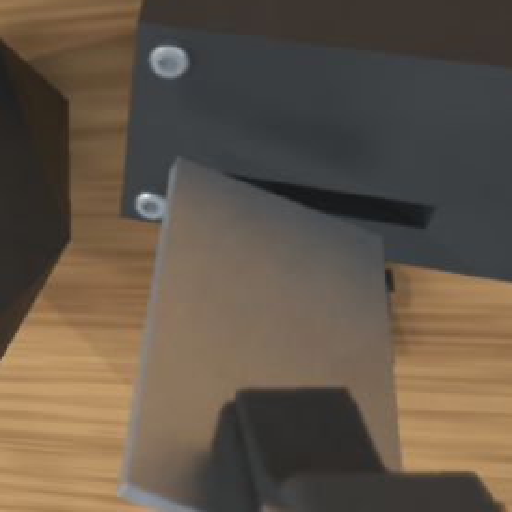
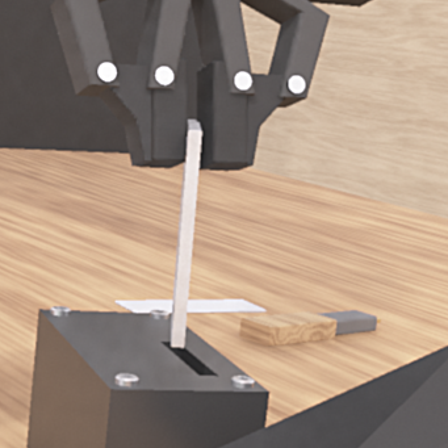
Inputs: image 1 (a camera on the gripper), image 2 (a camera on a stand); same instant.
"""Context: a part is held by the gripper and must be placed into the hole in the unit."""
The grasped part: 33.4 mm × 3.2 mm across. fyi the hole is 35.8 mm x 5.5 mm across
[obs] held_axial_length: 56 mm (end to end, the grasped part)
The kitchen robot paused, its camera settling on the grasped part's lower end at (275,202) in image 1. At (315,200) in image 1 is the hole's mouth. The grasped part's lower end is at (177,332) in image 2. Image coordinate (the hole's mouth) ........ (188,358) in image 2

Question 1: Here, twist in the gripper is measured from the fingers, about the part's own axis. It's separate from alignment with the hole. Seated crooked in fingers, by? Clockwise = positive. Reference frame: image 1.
+17°
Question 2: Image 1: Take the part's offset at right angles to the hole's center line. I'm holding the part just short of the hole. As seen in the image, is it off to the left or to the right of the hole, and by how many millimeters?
To the left, 6.2 mm
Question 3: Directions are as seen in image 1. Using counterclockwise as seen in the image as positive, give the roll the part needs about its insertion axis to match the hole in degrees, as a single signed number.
17
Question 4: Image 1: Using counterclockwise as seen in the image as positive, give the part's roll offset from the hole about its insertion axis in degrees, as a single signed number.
-17
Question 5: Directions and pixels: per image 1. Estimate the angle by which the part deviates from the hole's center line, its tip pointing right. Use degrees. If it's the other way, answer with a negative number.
0
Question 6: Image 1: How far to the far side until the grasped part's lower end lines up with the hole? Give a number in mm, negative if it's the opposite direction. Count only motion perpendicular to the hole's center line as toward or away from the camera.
7.6
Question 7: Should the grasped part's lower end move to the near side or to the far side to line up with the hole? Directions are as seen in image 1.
far side
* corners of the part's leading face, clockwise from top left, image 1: (178,156), (381,235), (370,247), (170,169)
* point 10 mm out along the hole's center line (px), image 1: (315,244)
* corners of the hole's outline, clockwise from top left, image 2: (160,341), (178,342), (218,376), (199,375)
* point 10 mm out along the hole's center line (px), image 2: (192,322)
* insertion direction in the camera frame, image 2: [-0.11, 0.98, 0.17]
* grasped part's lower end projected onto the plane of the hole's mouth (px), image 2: (173,364)
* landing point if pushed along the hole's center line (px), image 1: (276,164)
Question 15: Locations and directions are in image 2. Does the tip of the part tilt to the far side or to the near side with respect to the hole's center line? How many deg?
0 deg
